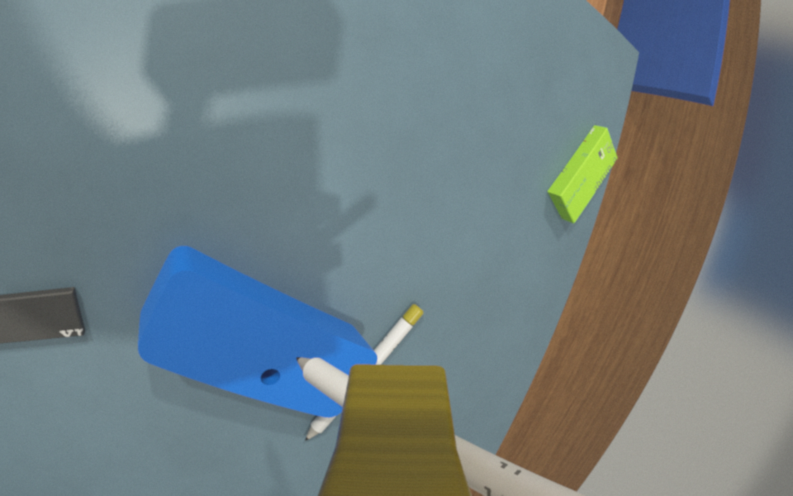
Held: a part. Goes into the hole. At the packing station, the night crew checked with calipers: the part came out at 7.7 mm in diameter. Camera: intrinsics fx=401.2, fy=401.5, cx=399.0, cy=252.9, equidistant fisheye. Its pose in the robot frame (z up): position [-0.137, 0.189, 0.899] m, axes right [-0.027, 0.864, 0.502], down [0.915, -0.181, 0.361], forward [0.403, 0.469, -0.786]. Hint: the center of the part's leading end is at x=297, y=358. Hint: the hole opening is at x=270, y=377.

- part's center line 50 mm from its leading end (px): x=410, y=431
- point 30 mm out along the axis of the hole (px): x=292, y=427
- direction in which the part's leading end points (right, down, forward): [-0.67, -0.12, 0.73]
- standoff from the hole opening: 33.0 mm
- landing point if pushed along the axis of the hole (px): x=270, y=307
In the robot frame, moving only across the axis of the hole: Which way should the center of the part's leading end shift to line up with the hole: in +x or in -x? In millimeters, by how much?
+x, 32.5 mm
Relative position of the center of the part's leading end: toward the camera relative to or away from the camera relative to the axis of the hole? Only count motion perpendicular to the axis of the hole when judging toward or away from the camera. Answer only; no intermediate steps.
toward
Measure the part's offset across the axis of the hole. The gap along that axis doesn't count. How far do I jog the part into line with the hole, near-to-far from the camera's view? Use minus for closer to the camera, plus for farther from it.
+30.8 mm
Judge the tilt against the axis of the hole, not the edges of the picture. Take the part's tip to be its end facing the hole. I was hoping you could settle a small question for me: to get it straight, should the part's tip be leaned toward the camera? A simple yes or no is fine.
Yes
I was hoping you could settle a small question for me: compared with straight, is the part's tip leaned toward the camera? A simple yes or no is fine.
No
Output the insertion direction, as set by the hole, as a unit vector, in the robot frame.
[0.00, 0.00, -1.00]
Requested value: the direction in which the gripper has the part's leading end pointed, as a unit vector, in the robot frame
[0.20, -0.21, -0.96]
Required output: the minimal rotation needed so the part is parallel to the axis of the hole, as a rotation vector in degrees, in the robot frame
[12, 12, 0]
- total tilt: 17 deg
